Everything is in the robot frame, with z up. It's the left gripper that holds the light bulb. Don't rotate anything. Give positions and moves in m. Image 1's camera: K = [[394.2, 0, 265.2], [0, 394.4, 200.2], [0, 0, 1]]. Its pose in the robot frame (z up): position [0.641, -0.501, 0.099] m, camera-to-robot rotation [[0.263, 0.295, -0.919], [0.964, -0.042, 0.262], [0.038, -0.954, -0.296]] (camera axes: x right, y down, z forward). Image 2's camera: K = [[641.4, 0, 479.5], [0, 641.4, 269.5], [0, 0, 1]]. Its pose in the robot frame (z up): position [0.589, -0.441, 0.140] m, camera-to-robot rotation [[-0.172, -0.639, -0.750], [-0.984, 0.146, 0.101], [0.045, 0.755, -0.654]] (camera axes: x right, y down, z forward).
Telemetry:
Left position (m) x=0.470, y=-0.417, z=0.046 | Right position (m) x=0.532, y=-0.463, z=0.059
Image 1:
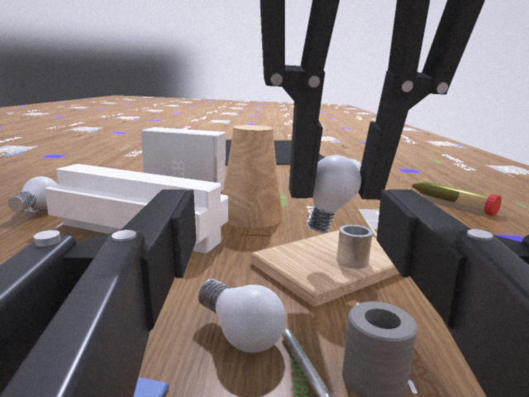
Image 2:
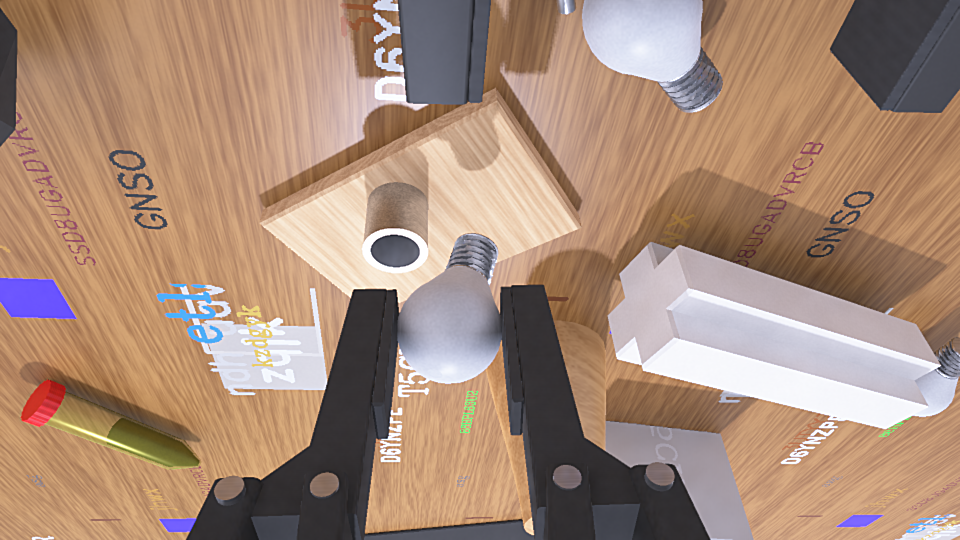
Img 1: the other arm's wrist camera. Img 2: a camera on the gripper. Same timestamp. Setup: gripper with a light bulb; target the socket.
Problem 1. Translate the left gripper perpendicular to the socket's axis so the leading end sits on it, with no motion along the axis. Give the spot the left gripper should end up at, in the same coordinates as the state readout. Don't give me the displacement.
x=0.472, y=-0.395, z=0.046
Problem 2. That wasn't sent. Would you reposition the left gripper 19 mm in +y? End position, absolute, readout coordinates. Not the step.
x=0.470, y=-0.398, z=0.046
